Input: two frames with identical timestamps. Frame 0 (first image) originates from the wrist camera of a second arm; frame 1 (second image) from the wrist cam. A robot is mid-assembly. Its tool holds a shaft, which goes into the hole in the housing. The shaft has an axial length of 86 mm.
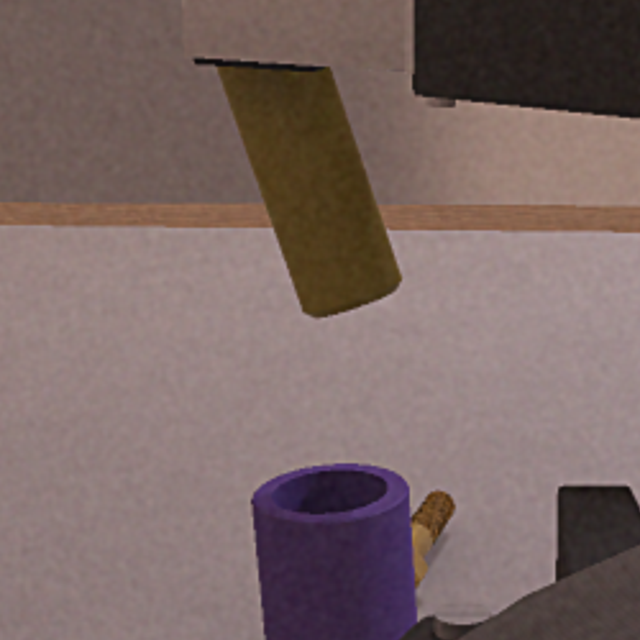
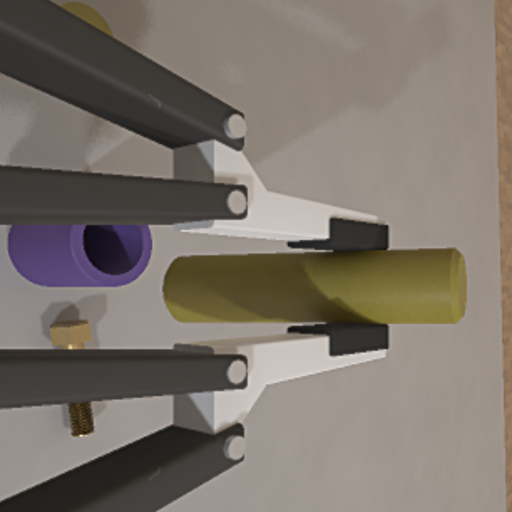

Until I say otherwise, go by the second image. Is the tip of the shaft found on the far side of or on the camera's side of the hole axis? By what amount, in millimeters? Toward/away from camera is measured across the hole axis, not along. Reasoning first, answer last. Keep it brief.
The second image: leading end at (179, 289), hole at (114, 242)
The first image: leading end at (355, 303), hole at (330, 491)
Let g be the gap along the axis, d the offset away from the second image's camera, and s the offset downward in the second image
s ≈ 15.5 mm
In the second image it looks 16.5 mm out along the axis: 0.56 g + 0.83 d - 0.05 s = 16.5
In the first image it looks 35.1 mm out along the axis: 0.93 g + 0.16 d + 0.33 s = 35.1
Solving: g = 32.4 mm, d = -1.1 mm
=> Camera's side, 1.1 mm

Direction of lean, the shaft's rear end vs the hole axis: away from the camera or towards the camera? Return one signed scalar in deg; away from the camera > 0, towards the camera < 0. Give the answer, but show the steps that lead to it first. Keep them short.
If it were straight, the shaft would be seen about 39° from end-on
It's seen about 56° from end-on
Its rear end leans 56 - 39 = 17° away from the camera, so its leading end points towards the camera
=> 17
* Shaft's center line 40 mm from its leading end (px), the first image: (285, 102)
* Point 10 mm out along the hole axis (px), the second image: (133, 240)
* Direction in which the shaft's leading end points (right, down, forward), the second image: [-0.97, 0.01, 0.26]
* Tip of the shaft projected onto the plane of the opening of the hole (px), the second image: (114, 289)
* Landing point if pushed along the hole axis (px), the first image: (367, 462)
